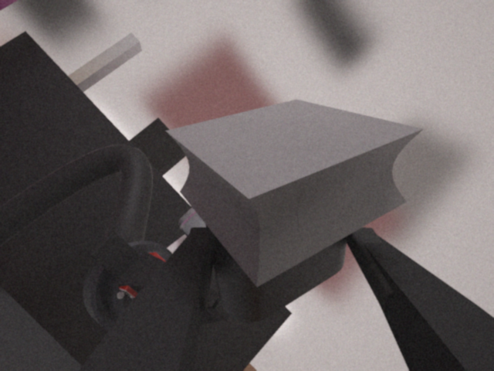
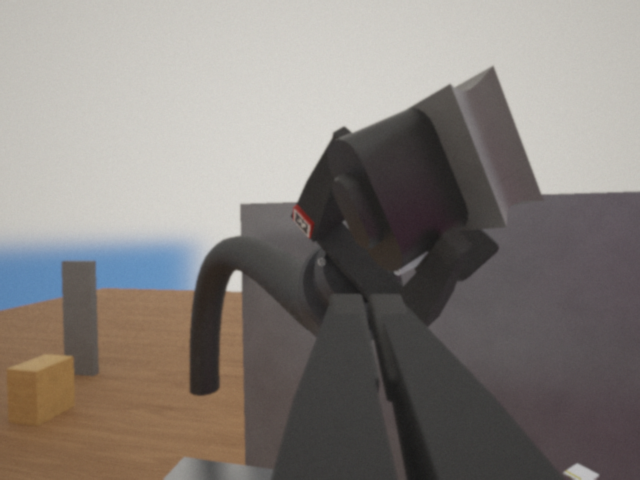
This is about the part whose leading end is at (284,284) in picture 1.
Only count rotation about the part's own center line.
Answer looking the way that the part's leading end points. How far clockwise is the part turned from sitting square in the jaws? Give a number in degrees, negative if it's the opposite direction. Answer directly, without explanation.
-31

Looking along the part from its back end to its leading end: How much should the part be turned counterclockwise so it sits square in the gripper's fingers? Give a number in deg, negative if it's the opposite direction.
-31
